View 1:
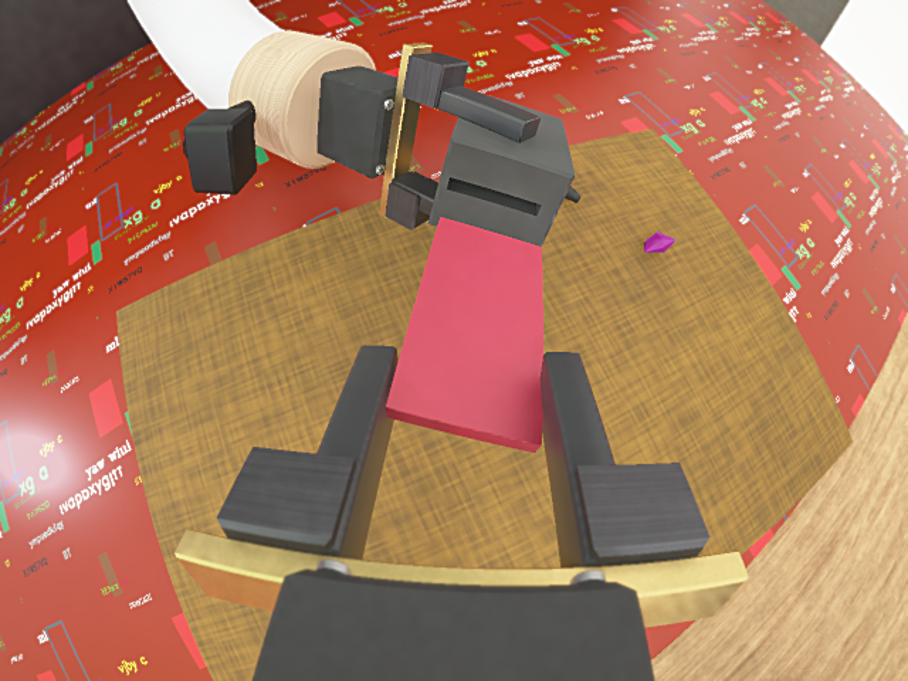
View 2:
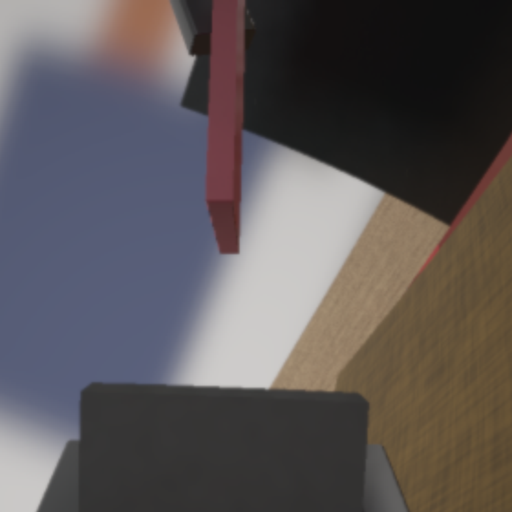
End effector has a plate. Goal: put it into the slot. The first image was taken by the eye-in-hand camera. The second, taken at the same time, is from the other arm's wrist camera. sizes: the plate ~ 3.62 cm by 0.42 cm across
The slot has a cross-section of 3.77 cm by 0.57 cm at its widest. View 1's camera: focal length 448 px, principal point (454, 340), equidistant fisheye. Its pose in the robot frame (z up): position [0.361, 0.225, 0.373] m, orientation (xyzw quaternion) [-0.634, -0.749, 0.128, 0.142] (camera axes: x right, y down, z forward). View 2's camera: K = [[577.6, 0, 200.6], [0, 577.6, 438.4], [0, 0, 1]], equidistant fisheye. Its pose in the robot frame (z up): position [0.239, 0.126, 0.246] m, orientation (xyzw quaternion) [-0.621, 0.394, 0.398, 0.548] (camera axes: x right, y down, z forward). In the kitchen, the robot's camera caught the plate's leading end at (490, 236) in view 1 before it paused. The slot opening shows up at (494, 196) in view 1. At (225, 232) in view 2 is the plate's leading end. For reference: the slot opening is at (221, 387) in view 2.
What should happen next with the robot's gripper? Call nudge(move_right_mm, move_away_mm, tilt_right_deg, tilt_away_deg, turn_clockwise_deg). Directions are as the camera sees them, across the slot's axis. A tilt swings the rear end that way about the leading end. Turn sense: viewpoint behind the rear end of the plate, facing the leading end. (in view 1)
nudge(-0.2, 0.3, 0, 0, 0)

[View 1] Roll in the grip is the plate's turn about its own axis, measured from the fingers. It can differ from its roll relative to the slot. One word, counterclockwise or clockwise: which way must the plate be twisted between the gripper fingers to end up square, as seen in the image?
counterclockwise

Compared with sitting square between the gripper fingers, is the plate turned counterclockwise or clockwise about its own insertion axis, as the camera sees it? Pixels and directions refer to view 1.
Clockwise
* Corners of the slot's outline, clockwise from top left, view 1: (449, 177), (541, 205), (536, 216), (446, 189)
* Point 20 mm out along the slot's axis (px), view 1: (491, 223)
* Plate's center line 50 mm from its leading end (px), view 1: (475, 344)
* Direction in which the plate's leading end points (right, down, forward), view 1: [0.13, -0.73, 0.67]
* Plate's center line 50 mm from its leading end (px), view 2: (231, 13)
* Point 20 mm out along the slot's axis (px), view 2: (225, 277)
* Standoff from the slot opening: 28.6 mm
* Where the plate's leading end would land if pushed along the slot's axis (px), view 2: (219, 387)
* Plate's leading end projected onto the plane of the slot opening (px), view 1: (494, 196)
